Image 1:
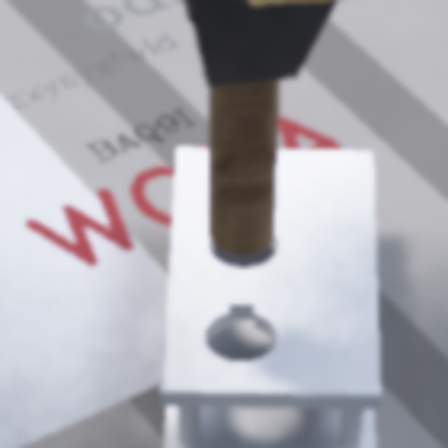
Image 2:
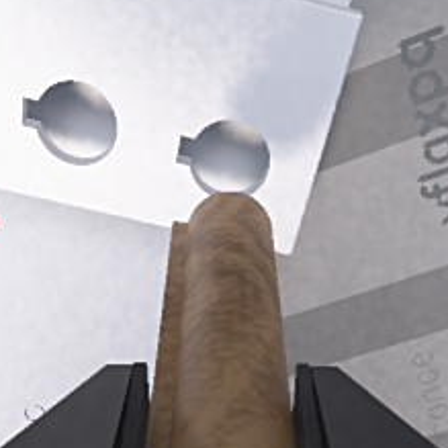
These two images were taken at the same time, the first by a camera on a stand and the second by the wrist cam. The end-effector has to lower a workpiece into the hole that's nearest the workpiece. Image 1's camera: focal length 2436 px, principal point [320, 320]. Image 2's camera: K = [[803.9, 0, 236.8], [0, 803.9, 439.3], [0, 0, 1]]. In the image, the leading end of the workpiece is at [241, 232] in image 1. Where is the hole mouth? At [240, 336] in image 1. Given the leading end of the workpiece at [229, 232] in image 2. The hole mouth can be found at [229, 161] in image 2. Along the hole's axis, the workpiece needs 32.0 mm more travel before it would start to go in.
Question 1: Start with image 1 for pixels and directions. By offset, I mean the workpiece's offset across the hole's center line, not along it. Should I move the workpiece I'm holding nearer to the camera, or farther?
I should move it farther.

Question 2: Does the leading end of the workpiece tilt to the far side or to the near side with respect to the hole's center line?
Far side

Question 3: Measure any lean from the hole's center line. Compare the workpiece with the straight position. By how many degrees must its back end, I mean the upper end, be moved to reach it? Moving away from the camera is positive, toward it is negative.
+2°

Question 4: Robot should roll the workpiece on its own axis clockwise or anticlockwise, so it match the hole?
clockwise

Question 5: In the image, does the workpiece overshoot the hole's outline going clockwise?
No.
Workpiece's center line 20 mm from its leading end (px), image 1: [243, 162]
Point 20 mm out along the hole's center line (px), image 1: [241, 270]
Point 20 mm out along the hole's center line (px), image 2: [225, 202]
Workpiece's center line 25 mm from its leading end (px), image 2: [230, 308]
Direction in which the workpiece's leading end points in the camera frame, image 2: [-0.01, -0.63, 0.78]
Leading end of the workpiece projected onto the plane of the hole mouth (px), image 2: [235, 162]
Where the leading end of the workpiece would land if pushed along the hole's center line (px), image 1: [240, 340]
